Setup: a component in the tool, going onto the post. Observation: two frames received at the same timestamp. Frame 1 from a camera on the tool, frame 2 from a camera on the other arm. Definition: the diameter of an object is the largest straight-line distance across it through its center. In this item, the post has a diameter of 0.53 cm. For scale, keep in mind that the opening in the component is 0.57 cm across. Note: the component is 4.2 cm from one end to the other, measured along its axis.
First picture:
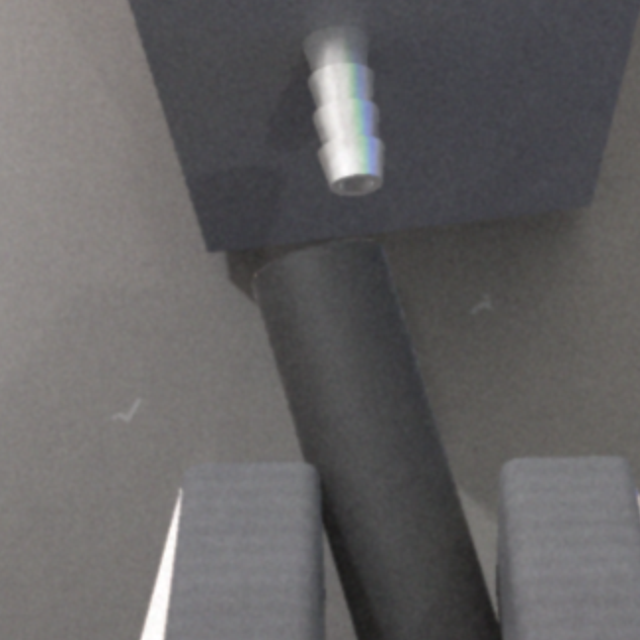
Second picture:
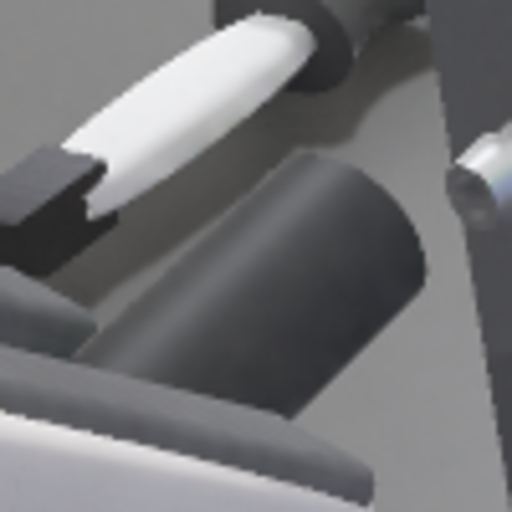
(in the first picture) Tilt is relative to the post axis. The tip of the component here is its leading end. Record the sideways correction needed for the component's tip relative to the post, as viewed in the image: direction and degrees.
Right, 9°
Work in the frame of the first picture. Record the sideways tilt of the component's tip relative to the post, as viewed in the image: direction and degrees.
Left, 9°
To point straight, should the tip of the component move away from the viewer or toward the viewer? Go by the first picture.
away
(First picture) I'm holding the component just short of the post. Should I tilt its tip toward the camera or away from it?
Away from the camera.
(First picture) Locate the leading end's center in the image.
(316,262)
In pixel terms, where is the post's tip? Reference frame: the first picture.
(356,184)
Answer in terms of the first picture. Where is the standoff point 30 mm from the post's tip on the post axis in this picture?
(410,555)
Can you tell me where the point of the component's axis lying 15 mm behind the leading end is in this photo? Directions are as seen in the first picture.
(371,445)
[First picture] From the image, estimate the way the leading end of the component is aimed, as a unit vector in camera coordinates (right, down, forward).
[-0.30, -0.95, 0.11]
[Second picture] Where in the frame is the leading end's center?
(349,229)
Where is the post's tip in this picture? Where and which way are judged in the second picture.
(471,197)
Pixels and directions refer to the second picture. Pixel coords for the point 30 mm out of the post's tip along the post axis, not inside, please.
(76,439)
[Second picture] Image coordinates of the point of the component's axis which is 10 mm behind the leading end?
(245,329)
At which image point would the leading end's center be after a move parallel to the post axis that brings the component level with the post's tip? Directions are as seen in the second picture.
(422,186)
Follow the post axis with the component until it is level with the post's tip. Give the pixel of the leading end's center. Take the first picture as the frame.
(307,193)
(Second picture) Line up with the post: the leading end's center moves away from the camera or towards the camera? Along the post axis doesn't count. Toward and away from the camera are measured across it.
Towards
